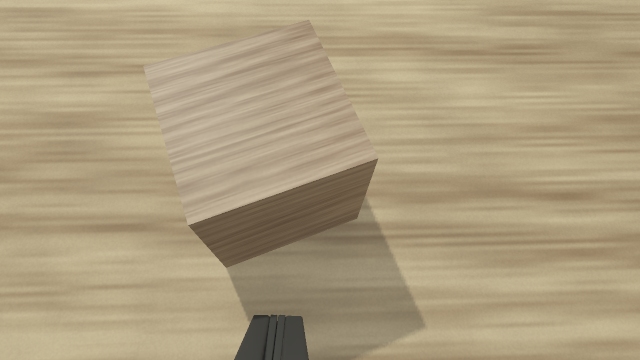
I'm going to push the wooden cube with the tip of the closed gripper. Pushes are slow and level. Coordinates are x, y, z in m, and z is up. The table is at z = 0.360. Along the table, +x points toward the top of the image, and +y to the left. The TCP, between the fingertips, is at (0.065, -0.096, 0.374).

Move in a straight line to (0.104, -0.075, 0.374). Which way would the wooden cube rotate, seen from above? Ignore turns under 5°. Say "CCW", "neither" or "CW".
CW

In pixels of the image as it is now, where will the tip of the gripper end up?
(217, 210)

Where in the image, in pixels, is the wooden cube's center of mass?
(264, 152)

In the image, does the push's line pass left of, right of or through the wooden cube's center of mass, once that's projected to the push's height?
Left of it
